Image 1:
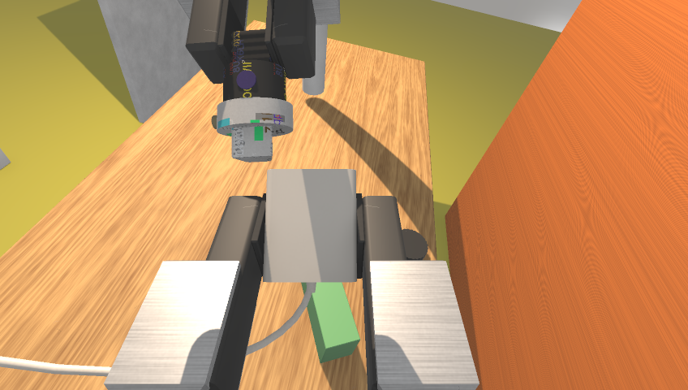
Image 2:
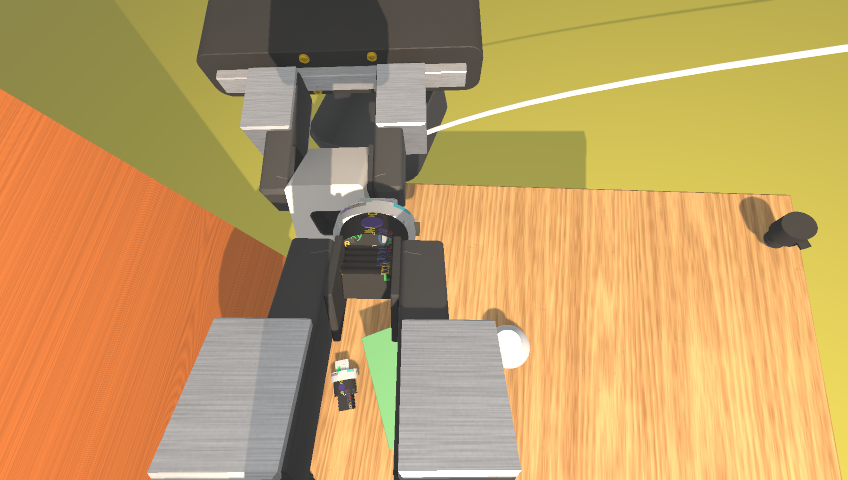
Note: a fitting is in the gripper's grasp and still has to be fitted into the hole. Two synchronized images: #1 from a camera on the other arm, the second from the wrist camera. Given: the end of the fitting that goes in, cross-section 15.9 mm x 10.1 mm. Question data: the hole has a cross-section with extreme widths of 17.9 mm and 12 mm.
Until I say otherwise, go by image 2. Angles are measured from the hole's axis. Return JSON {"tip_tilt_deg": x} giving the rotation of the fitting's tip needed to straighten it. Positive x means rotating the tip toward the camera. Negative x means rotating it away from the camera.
{"tip_tilt_deg": 3}
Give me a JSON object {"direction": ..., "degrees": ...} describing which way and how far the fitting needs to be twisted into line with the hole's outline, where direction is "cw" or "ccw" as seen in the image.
{"direction": "ccw", "degrees": 4}
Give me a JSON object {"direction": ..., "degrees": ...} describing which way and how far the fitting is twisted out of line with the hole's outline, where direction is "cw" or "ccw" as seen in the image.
{"direction": "cw", "degrees": 4}
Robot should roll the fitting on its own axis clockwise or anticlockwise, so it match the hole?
anticlockwise
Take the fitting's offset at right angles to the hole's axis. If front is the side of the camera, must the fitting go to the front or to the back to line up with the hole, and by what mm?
To the back, 17.6 mm.
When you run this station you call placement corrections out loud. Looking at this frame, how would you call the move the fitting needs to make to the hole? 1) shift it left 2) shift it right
1
